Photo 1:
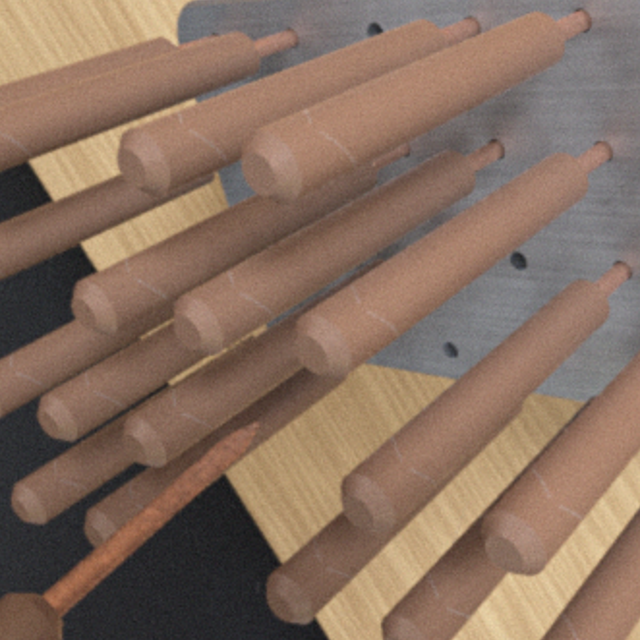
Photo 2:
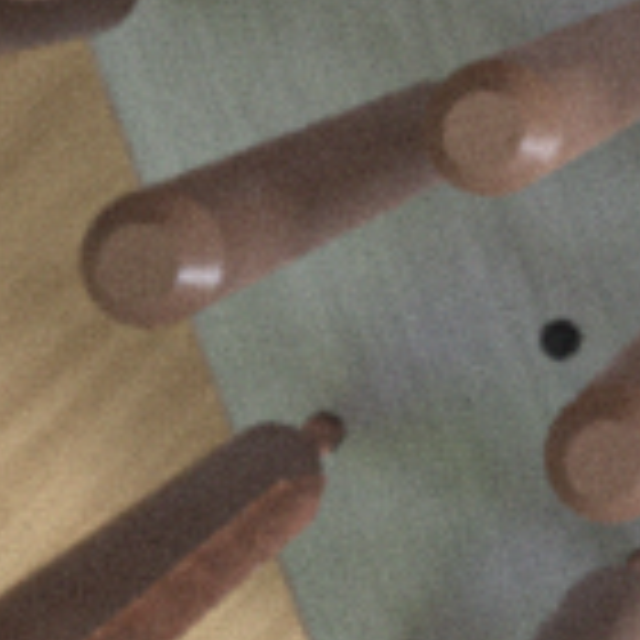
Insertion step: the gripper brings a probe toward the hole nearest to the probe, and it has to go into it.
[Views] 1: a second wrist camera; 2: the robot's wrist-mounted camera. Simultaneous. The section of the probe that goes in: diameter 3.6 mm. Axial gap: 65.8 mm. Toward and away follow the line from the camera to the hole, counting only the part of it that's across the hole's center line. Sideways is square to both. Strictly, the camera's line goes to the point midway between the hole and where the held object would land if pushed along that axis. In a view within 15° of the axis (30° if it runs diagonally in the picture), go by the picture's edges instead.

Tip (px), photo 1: (259, 422)
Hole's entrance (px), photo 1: (518, 261)
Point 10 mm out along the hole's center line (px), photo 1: (490, 282)
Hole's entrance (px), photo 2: (560, 339)
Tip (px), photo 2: (325, 476)
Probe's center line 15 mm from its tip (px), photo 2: (229, 558)
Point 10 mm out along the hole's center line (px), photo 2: (532, 364)
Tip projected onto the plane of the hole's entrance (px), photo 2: (566, 284)
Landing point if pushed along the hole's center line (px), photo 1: (497, 248)
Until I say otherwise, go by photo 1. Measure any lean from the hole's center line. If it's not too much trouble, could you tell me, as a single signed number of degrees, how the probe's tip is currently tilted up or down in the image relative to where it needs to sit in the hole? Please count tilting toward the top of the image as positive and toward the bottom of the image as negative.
+5°
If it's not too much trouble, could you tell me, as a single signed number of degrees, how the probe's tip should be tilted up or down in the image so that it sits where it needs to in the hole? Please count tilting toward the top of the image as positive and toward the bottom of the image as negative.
-5°
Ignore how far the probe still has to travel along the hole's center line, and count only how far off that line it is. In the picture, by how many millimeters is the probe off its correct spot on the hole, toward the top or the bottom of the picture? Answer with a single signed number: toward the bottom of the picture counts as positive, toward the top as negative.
-4.6 mm
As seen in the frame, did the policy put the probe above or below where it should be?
Above
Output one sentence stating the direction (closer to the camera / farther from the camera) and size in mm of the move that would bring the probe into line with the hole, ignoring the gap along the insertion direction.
Move it 2.7 mm closer to the camera.
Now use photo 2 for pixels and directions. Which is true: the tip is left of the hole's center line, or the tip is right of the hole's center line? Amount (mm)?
0.5 mm right
